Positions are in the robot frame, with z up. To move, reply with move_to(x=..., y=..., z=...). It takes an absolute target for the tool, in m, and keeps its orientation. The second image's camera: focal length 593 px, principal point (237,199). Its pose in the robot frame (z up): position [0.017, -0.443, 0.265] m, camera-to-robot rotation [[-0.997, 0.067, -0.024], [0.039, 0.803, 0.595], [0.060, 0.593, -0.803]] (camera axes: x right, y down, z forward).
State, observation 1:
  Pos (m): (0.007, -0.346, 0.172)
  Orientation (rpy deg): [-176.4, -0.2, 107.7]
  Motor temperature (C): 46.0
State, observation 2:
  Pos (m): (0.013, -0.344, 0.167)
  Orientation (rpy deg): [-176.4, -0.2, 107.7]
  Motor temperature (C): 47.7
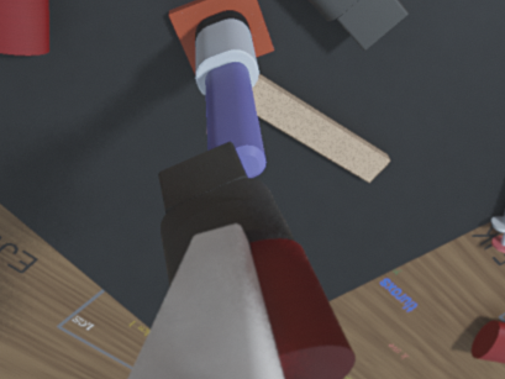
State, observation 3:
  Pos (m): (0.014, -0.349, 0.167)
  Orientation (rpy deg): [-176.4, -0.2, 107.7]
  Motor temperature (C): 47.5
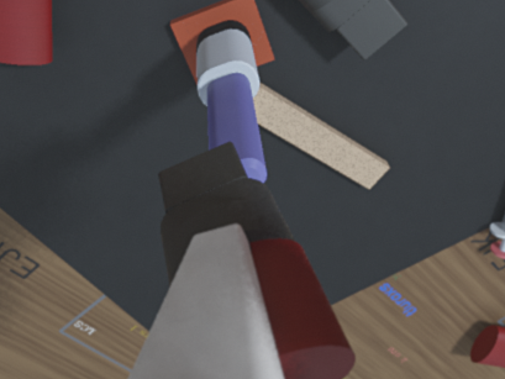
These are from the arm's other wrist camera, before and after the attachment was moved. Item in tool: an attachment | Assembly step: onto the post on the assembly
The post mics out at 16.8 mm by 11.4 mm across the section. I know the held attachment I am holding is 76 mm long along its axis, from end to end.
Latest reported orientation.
[-176.4, -0.2, 107.7]
